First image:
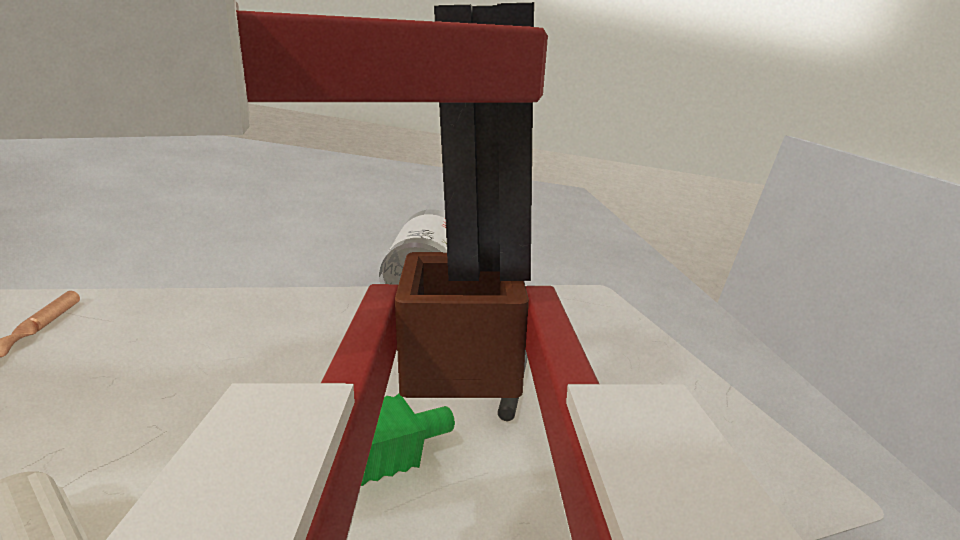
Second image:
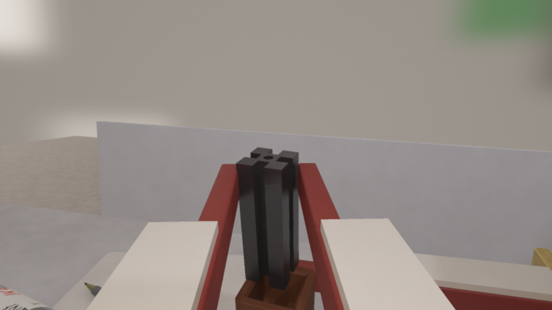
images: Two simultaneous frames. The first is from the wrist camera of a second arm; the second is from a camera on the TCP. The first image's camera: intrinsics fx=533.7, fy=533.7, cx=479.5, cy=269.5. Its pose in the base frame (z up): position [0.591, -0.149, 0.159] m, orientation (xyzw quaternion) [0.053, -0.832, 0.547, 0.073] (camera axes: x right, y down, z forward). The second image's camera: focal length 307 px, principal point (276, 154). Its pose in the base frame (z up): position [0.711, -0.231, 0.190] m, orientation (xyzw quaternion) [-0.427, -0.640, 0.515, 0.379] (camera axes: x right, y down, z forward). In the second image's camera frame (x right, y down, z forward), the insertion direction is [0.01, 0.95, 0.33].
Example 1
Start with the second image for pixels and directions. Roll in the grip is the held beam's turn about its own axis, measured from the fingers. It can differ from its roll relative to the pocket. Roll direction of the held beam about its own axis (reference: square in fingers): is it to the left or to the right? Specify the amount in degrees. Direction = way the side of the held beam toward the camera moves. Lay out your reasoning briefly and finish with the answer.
Across its tip, its midline runs from (254, 265) to (292, 275)
Square in the fingers, that would run from (252, 271) to (293, 269)
So it's rolled about 25° to the left
=> Left, 25 degrees

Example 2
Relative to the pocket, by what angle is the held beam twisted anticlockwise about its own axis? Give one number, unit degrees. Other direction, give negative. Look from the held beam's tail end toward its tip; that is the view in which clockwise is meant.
-5

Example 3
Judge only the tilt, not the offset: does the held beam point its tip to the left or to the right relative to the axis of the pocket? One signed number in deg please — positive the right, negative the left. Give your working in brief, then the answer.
Tip at (273, 270)
50 mm back along its center line: (269, 179)
If it were straight, that would be at (271, 177)
The difference has a component of 2.2 px to the left
At about 2.28 px/mm, that's 2.2 / 2.28 = 1.0 mm
Its tail end leans asin(1.0 / 50) = 1° that way, so its tip points to the right
=> 1

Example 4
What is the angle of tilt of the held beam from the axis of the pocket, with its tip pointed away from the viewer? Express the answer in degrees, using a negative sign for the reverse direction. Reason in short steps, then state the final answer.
If it were straight, the held beam would be seen about 50° from end-on
It's seen about 48° from end-on
Its tail end leans 50 - 48 = 2° toward the viewer, so its tip points away from the viewer
=> 2

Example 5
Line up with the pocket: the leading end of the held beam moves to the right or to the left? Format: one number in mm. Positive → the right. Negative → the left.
2.0

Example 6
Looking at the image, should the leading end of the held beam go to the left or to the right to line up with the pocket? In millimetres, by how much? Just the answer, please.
Right, 2.0 mm

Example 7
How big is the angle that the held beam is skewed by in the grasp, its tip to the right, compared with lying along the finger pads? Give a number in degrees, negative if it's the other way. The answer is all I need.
2

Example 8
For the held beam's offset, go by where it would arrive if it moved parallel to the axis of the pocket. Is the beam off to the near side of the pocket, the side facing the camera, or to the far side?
far

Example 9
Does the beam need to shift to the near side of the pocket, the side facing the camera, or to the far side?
near

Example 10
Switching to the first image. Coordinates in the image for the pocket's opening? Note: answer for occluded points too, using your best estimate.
(462, 274)

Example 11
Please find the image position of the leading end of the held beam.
(490, 264)

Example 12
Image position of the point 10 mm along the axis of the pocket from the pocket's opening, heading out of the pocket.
(462, 236)

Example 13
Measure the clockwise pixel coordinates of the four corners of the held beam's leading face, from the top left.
(456, 251), (528, 250), (530, 280), (448, 280)

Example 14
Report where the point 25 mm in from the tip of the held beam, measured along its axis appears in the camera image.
(489, 169)

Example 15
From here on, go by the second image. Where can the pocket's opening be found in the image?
(277, 283)

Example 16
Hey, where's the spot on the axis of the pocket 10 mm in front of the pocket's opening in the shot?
(277, 266)

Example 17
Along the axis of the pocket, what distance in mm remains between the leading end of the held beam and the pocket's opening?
0.6 mm

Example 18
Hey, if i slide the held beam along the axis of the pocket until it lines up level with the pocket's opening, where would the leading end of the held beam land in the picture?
(273, 271)

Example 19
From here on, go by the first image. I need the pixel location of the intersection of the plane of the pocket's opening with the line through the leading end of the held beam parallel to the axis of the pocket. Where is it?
(490, 267)

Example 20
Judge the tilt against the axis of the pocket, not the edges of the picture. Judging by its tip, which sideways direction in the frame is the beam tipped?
Right

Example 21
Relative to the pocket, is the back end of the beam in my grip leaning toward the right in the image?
No
